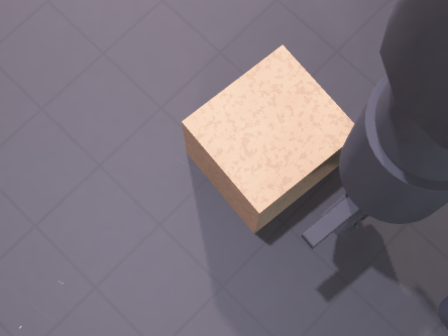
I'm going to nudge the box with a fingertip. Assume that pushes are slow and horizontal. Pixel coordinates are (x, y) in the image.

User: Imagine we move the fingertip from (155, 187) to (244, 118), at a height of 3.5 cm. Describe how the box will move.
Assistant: It slides, and turns clockwise by about 35° (seen from above).
